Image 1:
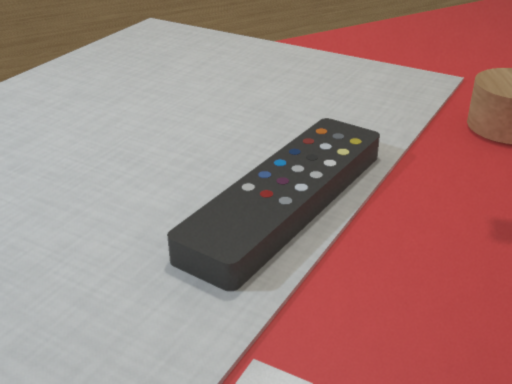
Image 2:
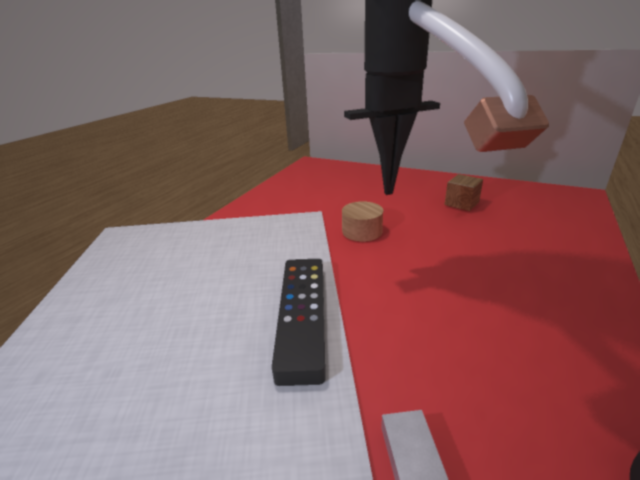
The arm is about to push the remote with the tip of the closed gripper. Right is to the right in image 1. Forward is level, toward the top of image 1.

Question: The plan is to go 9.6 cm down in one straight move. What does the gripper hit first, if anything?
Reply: The table
